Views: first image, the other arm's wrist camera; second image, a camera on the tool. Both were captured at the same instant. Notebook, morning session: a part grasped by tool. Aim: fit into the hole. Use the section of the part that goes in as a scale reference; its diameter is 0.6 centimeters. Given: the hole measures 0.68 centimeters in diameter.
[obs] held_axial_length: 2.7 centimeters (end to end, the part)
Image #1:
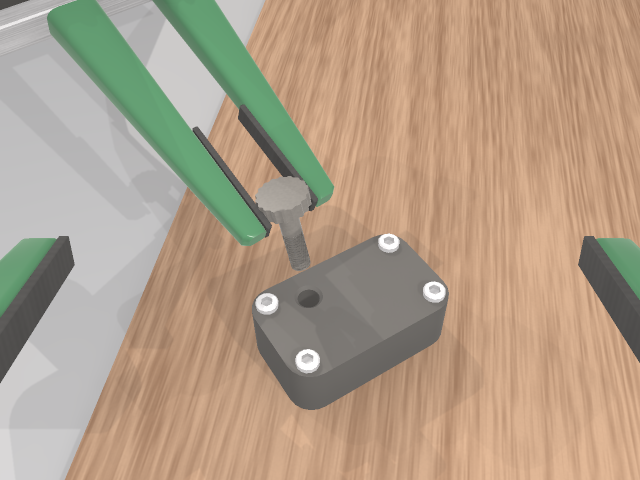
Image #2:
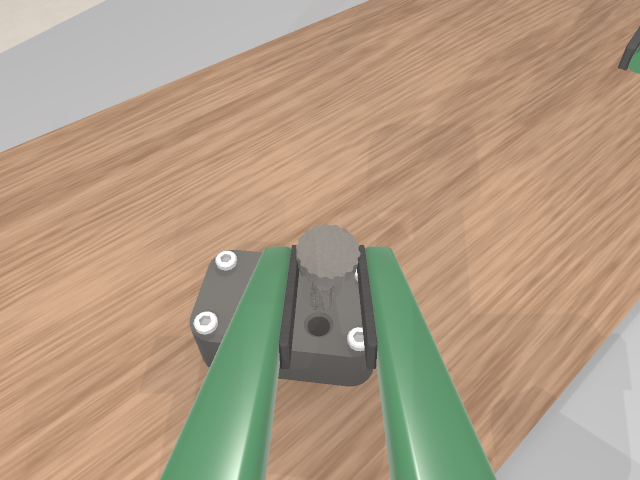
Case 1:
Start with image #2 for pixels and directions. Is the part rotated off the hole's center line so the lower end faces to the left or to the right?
left
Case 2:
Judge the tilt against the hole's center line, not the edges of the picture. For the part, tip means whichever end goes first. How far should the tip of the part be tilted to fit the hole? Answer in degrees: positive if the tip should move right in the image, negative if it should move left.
+4°
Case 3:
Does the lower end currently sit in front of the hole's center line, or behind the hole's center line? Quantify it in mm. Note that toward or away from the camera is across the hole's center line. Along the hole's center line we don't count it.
in front, 2.0 mm
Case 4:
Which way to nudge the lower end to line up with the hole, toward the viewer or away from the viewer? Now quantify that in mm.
away, 2.0 mm
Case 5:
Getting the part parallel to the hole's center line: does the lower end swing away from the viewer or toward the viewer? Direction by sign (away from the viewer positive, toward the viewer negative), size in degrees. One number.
-9
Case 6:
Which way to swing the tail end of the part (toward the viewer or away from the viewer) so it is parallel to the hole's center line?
away
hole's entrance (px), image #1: (308, 296)
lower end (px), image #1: (300, 264)
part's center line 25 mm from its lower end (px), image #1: (283, 199)
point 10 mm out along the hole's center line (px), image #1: (307, 276)
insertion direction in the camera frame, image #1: [0.01, 0.67, 0.74]
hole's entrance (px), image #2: (318, 324)
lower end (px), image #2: (320, 303)
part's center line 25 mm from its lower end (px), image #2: (327, 255)
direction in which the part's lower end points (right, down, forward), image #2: [-0.08, 0.53, 0.84]
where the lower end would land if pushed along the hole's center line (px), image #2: (321, 330)
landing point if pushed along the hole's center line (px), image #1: (302, 293)
